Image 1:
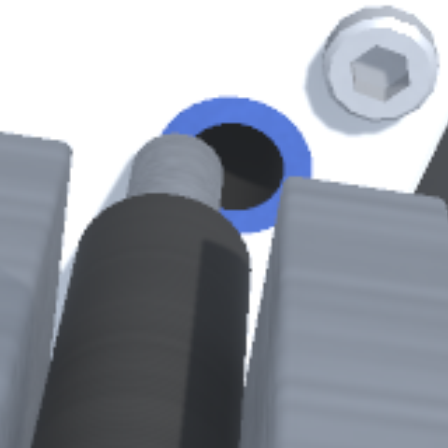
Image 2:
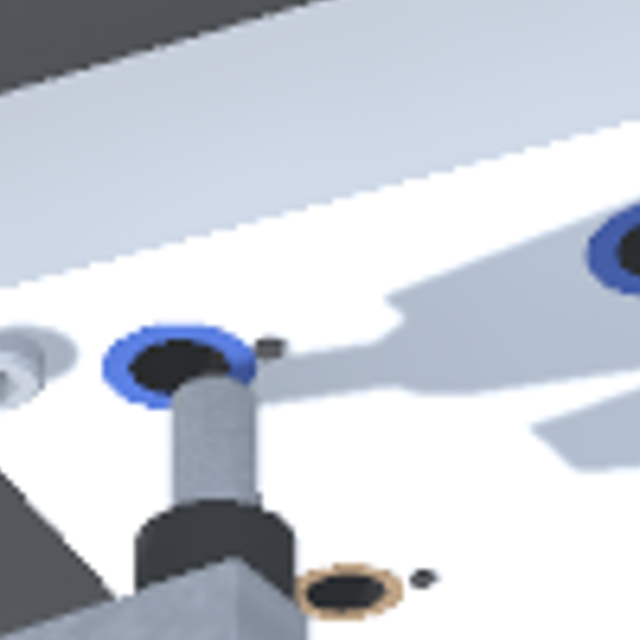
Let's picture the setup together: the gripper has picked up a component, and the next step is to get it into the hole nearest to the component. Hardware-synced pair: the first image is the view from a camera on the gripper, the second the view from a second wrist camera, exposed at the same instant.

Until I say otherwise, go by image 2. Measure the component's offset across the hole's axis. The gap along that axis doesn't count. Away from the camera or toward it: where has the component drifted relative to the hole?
Away from it

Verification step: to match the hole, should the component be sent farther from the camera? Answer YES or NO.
NO

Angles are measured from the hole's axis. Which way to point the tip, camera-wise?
Toward the camera.

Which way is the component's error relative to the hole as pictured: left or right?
Right

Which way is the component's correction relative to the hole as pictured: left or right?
Left
